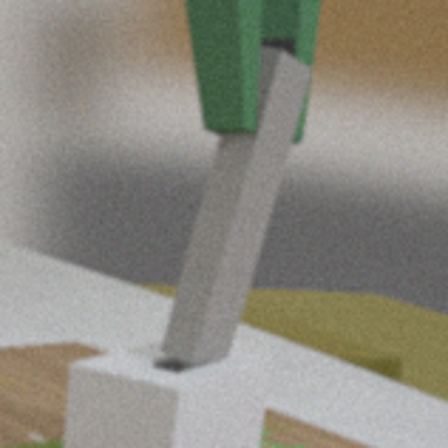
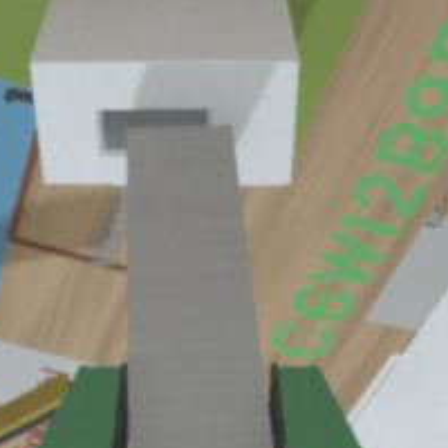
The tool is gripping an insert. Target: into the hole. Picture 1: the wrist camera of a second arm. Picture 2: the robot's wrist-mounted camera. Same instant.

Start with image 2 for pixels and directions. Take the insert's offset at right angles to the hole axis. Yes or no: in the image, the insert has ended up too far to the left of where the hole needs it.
No
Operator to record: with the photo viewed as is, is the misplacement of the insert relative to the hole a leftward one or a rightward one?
Rightward
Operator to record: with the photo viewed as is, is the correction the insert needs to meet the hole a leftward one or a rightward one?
Leftward
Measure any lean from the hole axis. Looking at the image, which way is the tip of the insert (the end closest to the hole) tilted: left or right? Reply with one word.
left
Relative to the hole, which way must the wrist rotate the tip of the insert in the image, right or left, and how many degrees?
Right, 4 degrees
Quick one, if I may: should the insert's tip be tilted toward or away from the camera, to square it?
Away
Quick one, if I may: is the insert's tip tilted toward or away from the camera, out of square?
Toward
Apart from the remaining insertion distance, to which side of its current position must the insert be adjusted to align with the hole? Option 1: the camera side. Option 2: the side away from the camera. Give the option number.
1
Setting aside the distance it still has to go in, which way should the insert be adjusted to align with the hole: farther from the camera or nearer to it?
Nearer
